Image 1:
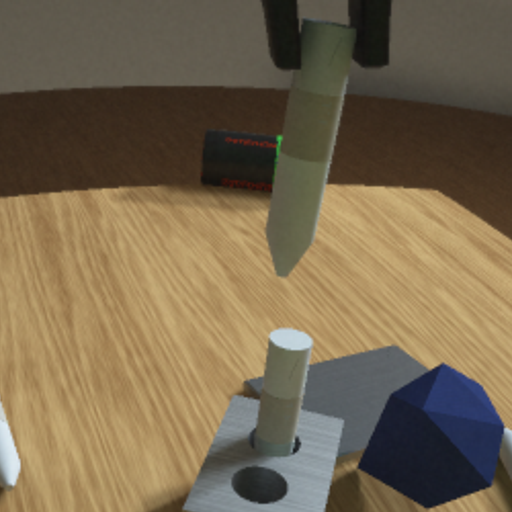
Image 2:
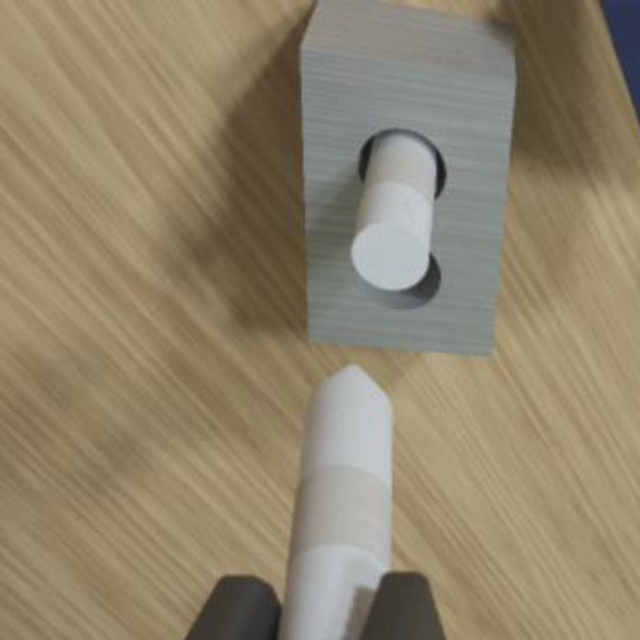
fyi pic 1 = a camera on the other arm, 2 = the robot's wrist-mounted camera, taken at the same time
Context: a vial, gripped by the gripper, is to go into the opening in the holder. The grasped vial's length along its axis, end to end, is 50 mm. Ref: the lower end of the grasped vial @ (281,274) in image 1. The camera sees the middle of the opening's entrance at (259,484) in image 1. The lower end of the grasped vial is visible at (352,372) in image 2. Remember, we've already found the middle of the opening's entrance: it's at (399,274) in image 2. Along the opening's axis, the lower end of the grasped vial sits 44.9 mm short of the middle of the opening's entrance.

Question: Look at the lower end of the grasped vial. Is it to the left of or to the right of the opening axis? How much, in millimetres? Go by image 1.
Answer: left, 2.0 mm

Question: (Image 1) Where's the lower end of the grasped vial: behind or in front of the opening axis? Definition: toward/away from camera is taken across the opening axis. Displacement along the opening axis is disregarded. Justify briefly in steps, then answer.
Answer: Image 1: tip at (281,274), opening at (259,484)
Image 2: tip at (352,372), opening at (399,274)
Let g be the gap along the axis, d the offset away from image 1's camera, and s the offset to the right in image 1
s ≈ -2.0 mm
In image 1 it looks 41.2 mm out along the axis: 0.77 g + 0.64 d + 0.01 s = 41.2
In image 2 it looks 12.4 mm out along the axis: 0.47 g - 0.87 d - 0.17 s = 12.4
Solving: g = 44.9 mm, d = 10.4 mm
Answer: behind

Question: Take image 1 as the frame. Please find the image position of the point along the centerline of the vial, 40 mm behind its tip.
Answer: (320,76)

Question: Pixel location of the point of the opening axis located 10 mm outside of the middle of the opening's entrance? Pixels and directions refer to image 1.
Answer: (265,448)

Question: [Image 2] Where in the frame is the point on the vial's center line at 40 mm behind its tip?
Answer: (337,600)

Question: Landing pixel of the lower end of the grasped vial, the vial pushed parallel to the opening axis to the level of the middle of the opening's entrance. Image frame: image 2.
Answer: (379,211)

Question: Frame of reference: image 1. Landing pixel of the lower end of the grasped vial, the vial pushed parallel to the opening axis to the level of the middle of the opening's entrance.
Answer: (255,454)
